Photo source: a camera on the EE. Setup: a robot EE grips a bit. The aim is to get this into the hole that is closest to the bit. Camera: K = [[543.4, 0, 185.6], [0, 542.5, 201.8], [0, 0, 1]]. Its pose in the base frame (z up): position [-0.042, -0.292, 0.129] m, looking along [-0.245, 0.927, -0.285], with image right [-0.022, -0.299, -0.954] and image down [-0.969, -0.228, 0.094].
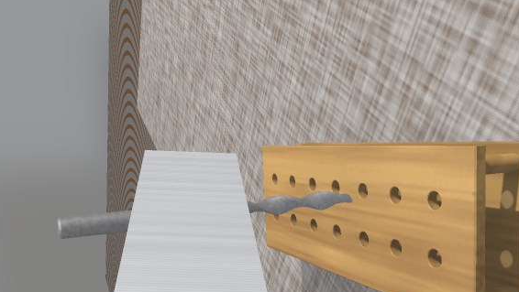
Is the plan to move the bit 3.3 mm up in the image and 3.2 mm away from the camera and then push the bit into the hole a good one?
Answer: Not yet. That move goes the wrong way. Shift the bit 3.3 mm down in the image and 3.2 mm away from the camera. Then push it straight in.

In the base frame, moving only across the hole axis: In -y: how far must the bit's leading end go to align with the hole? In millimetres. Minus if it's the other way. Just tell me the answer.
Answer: -2.1

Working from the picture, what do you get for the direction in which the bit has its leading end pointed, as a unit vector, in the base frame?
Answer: [0.00, 0.00, -1.00]
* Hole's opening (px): (433,200)
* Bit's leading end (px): (347,197)
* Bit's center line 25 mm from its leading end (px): (257,207)
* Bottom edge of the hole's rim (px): (435,210)
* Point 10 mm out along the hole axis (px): (403,204)
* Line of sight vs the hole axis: 49°
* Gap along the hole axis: 29.2 mm
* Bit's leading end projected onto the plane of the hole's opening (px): (440,188)
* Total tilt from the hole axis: 0°
